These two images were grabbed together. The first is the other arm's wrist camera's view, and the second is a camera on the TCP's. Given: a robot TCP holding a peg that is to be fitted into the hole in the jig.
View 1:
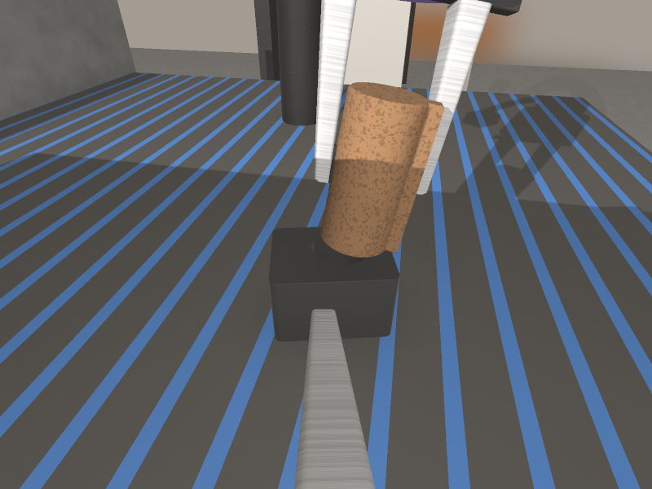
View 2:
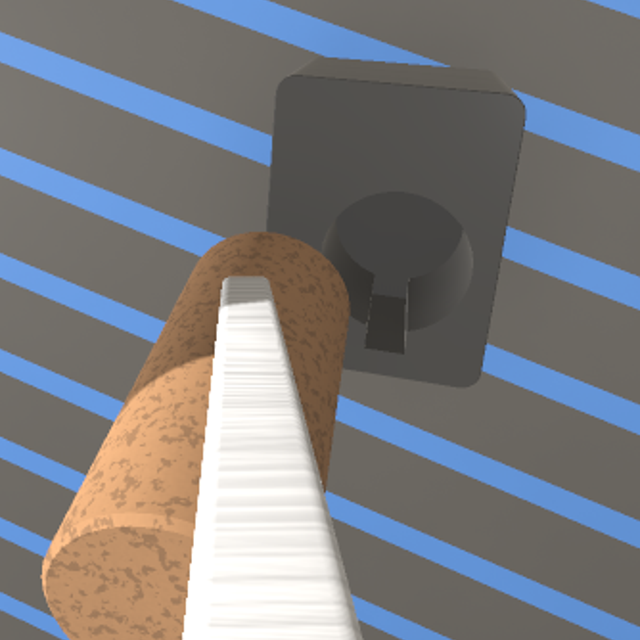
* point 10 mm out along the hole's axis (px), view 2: (394, 278)
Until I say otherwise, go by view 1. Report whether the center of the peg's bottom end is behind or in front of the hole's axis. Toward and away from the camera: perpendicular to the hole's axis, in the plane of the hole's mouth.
in front
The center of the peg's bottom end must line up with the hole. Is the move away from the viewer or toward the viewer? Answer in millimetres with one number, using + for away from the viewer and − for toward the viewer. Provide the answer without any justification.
27
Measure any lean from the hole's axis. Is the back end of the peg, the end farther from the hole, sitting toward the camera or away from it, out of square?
Away from it
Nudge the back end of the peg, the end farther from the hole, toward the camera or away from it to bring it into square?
Toward the camera
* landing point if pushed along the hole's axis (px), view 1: (351, 274)
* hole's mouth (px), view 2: (395, 263)
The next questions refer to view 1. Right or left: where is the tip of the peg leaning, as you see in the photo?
left
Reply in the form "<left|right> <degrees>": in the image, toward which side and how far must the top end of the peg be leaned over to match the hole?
left 9
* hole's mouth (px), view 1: (340, 247)
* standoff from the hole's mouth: 26 mm
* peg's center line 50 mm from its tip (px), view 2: (216, 463)
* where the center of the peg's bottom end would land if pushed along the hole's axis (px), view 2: (287, 261)
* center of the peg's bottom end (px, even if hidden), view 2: (268, 301)
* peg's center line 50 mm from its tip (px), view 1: (374, 153)
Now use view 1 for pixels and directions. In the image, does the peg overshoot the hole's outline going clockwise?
Yes.
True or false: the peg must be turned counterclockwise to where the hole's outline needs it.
True
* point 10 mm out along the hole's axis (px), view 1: (341, 234)
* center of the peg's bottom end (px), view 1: (353, 238)
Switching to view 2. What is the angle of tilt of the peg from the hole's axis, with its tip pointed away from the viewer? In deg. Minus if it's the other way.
-9
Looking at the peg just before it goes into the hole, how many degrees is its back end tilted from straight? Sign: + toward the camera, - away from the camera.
-9°
